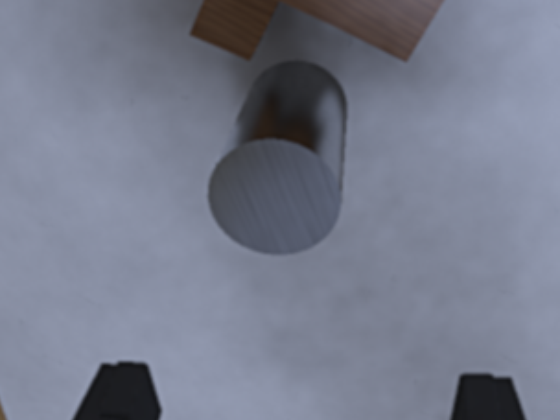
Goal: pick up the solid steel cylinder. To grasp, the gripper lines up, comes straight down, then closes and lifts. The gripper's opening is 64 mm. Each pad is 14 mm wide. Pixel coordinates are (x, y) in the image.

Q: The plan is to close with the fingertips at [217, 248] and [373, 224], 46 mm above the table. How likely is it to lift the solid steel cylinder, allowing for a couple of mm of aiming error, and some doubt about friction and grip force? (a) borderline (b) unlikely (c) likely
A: b
